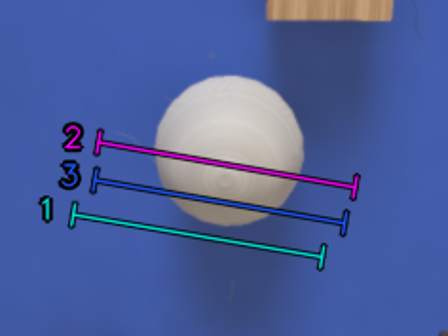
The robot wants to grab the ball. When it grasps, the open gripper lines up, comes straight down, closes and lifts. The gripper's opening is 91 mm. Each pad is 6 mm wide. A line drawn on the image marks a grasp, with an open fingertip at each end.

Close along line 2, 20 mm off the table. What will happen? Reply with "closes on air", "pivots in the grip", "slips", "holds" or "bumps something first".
holds
